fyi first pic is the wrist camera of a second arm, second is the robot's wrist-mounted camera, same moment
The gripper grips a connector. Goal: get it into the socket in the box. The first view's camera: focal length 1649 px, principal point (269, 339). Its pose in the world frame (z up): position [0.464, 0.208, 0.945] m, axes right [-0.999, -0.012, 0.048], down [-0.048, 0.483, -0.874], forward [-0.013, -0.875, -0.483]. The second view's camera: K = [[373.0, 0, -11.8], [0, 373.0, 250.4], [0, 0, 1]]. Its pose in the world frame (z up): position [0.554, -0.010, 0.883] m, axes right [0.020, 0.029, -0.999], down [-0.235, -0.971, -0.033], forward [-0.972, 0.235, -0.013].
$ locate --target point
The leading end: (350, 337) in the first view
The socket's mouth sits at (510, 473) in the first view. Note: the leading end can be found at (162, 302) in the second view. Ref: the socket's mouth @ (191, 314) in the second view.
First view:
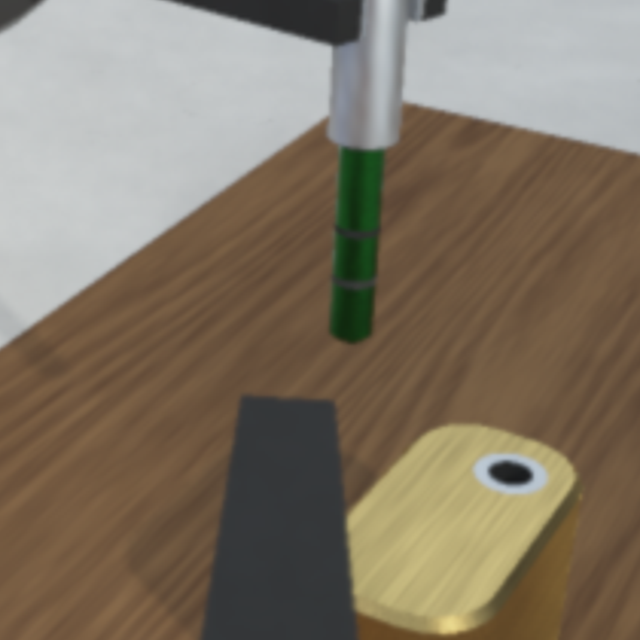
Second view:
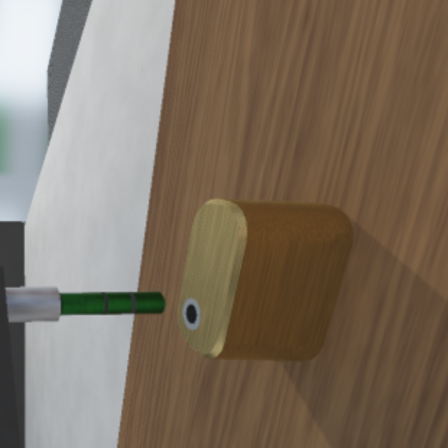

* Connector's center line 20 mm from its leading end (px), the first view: (358, 206)
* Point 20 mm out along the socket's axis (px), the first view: (527, 357)
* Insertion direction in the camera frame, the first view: [-0.05, 0.87, 0.48]
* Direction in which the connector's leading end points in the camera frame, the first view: [-0.04, 0.90, 0.44]
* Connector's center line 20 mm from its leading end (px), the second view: (92, 303)
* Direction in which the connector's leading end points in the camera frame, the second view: [1.00, -0.01, 0.03]
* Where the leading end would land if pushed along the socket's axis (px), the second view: (240, 305)
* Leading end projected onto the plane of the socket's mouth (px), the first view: (339, 468)

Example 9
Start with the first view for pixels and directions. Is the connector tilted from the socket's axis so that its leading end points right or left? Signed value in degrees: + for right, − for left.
1

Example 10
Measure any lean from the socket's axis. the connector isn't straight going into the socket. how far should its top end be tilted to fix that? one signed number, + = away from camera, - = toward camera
-2°

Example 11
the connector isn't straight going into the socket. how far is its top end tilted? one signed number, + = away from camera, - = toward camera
+2°

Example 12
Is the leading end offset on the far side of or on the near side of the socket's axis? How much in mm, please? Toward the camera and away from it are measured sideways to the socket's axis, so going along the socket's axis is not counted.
4.0 mm to the near side

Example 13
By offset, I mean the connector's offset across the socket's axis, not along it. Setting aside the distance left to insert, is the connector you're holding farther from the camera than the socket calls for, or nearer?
Nearer

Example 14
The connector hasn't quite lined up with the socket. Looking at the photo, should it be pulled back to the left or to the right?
It should be pulled back to the right.
